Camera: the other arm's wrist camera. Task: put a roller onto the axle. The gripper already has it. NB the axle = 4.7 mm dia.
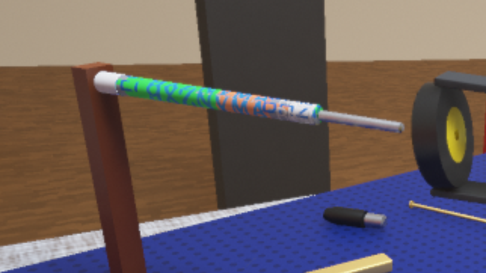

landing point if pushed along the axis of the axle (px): (401, 130)

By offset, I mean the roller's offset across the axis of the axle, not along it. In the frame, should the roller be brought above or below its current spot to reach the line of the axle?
Above

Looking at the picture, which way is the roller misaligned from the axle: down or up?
Down
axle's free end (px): (403, 128)

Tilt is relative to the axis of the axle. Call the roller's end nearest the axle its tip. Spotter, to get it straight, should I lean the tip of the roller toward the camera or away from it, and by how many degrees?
Toward the camera, 4.4°

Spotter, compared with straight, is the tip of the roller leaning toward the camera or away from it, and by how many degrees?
Away from the camera, 4.4°
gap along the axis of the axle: 0.014 m
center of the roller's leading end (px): (432, 135)
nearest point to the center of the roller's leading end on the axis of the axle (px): (434, 133)
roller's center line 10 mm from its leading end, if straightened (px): (455, 139)

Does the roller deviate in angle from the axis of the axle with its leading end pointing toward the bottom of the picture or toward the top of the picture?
down
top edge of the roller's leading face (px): (430, 82)
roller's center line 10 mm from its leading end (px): (455, 134)
